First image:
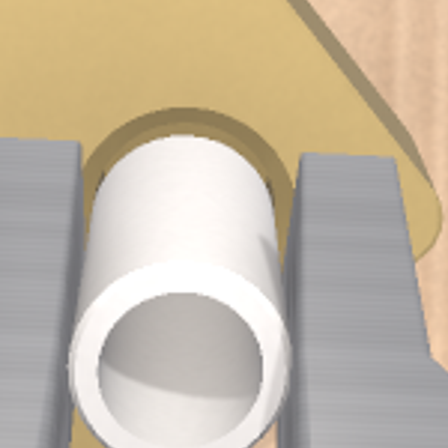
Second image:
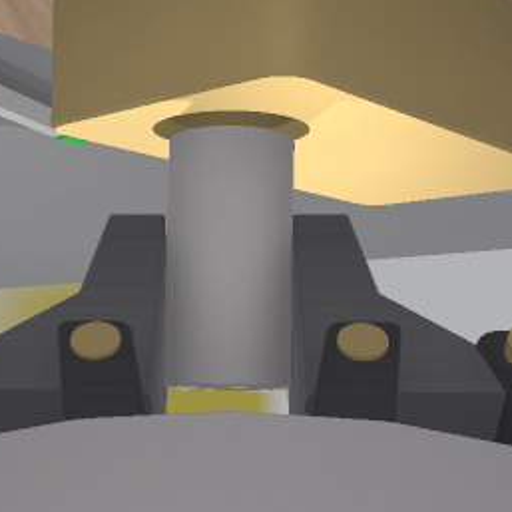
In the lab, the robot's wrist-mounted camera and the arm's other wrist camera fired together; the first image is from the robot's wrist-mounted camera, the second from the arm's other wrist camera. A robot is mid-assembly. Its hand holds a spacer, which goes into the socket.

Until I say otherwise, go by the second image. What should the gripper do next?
It's lined up and straight, so guide it straight in.

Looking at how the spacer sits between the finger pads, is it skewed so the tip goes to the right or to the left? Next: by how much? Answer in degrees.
Right, 1°
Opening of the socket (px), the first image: (184, 217)
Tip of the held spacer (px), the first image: (182, 223)
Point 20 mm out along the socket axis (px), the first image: (180, 307)
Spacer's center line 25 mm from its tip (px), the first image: (180, 356)
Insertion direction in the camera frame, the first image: [-0.06, -0.13, 0.99]
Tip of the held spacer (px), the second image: (231, 142)
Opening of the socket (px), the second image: (231, 130)
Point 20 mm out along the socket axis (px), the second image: (229, 311)
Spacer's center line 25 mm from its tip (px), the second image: (226, 369)
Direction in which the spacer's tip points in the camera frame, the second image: [0.02, -1.00, 0.08]
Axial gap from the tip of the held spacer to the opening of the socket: 1 mm
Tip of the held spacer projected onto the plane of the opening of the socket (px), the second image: (231, 130)
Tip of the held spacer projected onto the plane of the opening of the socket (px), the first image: (183, 218)

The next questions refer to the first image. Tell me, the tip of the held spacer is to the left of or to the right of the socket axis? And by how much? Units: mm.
0 mm

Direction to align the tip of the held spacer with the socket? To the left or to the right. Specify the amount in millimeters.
0 mm

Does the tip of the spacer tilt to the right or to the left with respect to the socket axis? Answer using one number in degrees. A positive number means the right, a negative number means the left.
-1
